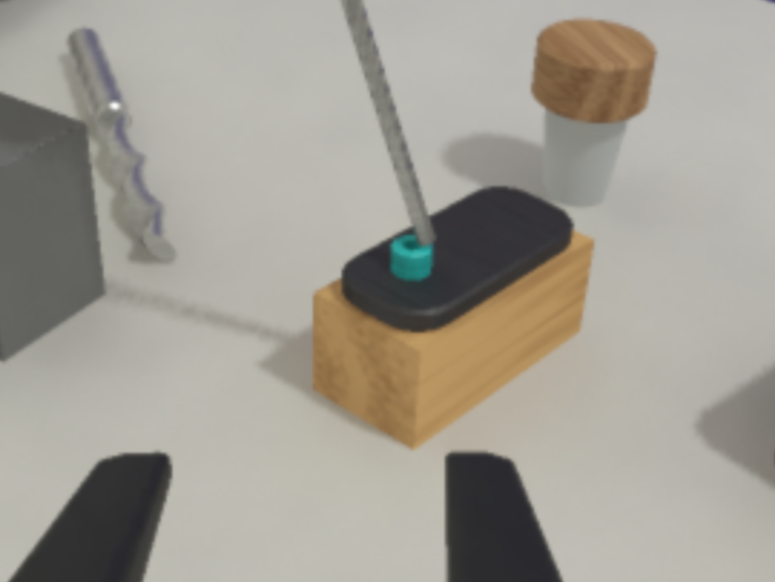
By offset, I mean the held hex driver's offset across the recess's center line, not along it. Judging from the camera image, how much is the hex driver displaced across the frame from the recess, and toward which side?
2 mm toward the right
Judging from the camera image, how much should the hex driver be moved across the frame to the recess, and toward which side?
2 mm toward the left
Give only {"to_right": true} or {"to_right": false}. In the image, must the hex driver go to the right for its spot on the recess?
{"to_right": false}
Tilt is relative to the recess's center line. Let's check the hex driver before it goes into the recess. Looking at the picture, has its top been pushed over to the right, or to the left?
Left
